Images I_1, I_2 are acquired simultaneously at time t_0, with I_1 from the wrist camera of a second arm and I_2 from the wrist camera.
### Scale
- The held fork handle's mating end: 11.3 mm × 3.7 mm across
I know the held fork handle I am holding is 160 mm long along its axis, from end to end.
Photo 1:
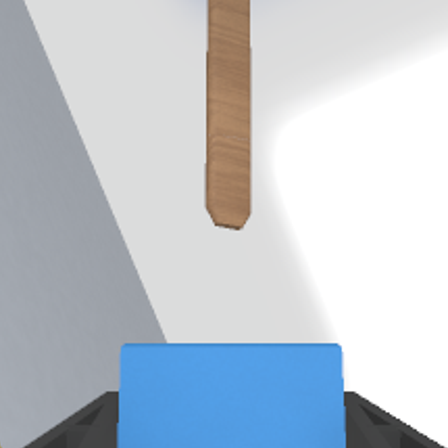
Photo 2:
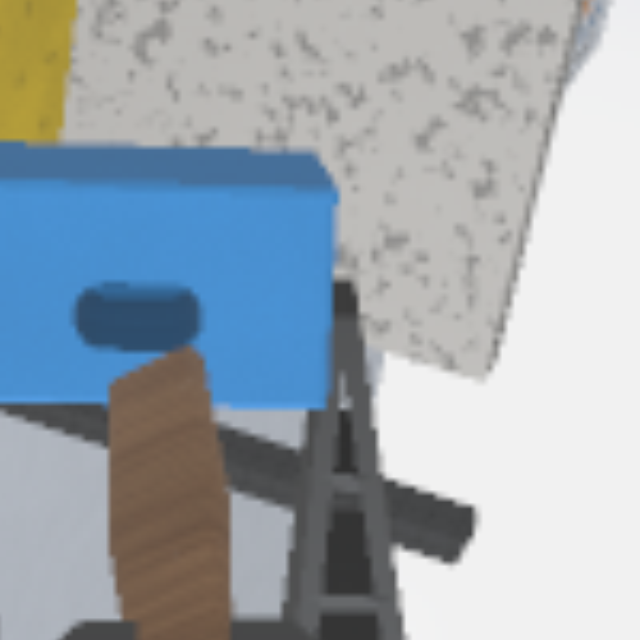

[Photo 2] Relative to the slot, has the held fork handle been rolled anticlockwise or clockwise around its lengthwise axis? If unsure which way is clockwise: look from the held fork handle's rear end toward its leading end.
anticlockwise
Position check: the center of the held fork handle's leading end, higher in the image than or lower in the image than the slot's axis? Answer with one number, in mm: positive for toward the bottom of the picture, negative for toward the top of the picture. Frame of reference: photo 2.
0.1
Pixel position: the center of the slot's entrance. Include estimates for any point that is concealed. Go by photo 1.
(220, 353)
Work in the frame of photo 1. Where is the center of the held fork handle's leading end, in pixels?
(228, 226)
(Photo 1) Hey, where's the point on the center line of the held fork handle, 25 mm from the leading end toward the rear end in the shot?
(228, 125)
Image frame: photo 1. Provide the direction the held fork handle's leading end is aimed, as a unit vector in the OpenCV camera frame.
[-0.01, 0.97, -0.23]
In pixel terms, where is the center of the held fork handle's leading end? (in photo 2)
(155, 369)
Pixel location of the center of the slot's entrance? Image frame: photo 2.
(138, 317)
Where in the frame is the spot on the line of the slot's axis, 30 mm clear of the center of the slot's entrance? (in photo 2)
(139, 370)
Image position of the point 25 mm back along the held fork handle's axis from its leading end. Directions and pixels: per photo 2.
(160, 423)
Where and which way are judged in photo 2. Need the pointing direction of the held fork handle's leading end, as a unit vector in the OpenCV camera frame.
[-0.02, -0.25, 0.97]
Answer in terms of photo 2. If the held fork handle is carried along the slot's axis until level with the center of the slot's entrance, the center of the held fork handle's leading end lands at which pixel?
(152, 318)
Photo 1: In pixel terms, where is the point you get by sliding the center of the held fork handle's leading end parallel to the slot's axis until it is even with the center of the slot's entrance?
(229, 353)
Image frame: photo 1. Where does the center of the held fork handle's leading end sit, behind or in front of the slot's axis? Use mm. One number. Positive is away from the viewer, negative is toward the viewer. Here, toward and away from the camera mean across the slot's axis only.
-0.1
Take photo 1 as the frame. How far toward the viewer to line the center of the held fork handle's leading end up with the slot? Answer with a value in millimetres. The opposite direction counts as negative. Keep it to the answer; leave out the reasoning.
-0.1
